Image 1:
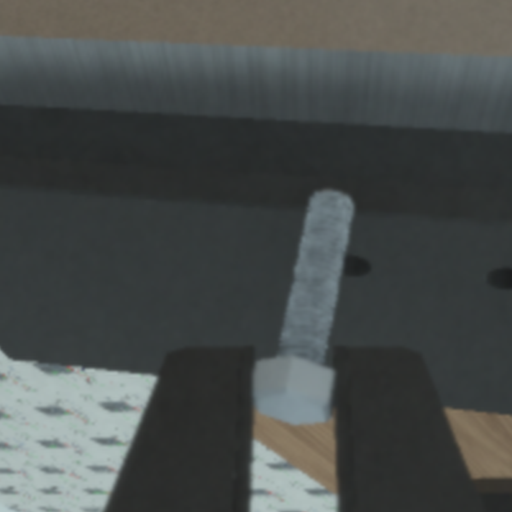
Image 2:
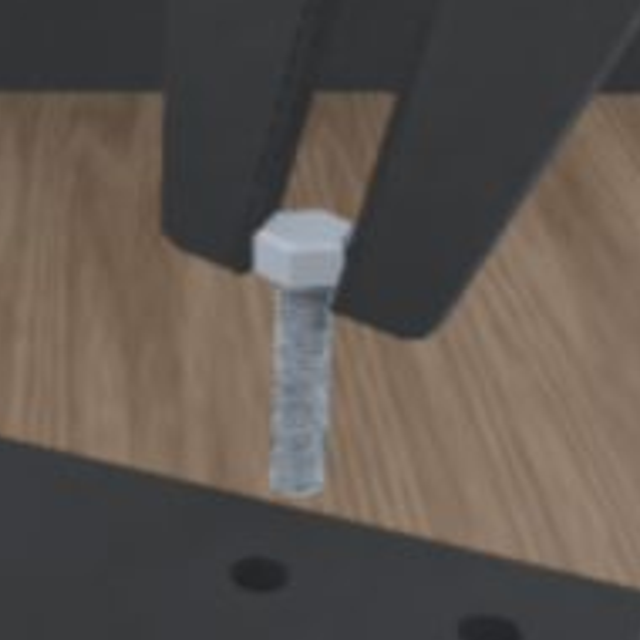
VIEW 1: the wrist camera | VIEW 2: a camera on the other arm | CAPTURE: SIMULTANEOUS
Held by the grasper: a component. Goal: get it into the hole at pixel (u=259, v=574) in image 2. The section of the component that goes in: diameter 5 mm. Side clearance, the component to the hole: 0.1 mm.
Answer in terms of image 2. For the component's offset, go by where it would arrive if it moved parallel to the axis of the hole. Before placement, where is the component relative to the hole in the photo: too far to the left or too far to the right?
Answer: It's too far to the right.
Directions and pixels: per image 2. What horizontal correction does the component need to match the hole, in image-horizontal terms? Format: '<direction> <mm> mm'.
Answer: left 2.7 mm
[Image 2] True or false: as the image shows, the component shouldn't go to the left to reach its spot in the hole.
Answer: False
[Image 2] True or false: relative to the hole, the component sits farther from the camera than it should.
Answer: True
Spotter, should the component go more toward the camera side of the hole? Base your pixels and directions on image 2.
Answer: Yes
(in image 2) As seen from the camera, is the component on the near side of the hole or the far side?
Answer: far
